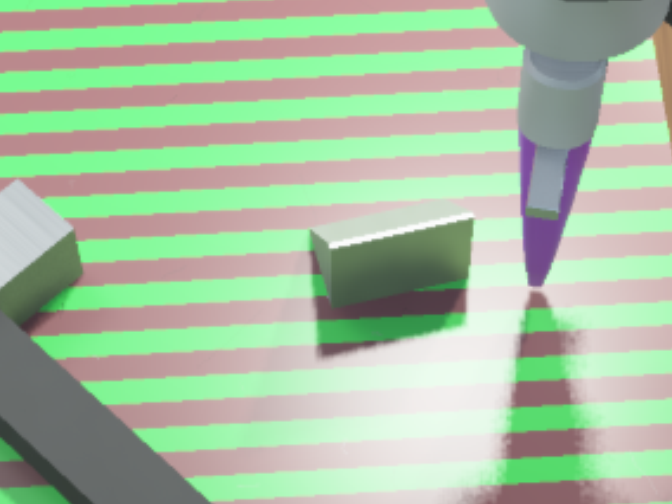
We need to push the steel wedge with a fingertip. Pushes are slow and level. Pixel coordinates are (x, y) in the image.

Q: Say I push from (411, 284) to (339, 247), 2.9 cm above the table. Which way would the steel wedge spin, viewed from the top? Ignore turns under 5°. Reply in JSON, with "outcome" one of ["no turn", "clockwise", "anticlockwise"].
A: {"outcome": "clockwise"}
